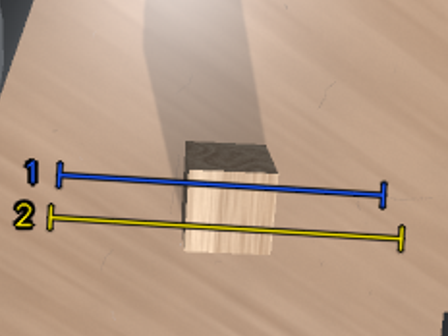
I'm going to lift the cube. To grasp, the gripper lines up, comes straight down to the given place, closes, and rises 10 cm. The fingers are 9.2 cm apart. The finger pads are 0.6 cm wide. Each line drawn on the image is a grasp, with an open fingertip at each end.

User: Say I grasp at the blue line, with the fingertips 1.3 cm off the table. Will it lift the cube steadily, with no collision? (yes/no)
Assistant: yes
